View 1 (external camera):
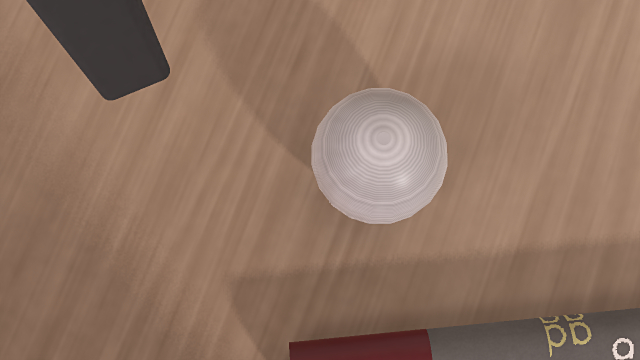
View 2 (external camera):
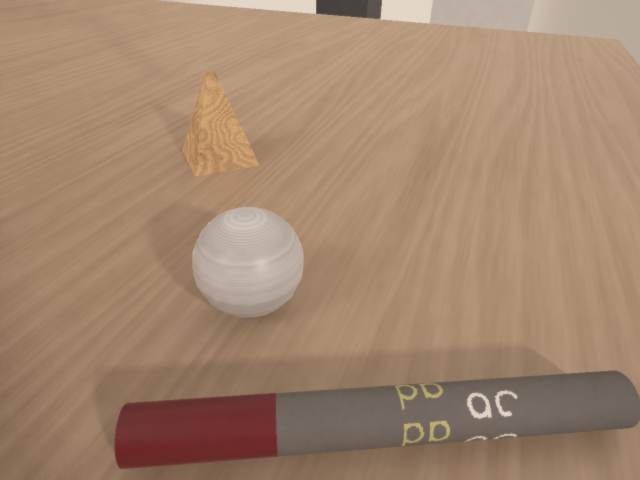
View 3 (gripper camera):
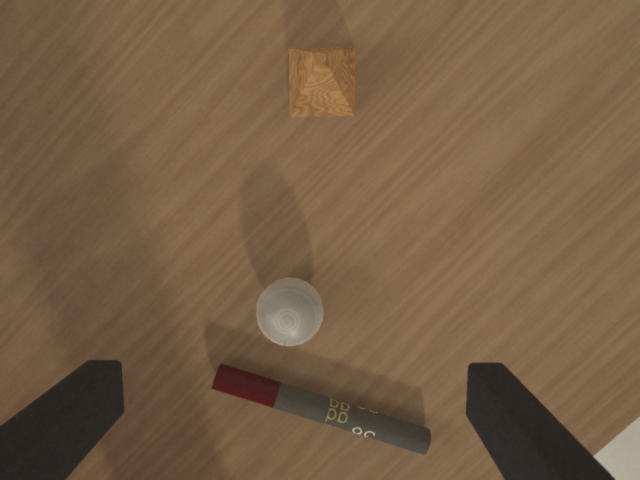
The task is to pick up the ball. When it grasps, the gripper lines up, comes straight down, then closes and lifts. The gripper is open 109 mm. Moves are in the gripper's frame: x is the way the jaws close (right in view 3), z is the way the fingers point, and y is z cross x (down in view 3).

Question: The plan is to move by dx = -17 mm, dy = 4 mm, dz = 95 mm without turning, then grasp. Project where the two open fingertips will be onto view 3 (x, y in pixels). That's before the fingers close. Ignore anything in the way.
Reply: (174, 312) and (377, 313)

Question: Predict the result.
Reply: The fingers miss it, and close on air.

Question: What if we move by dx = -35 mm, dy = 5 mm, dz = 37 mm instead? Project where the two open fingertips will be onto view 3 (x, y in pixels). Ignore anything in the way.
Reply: (79, 356) and (348, 358)
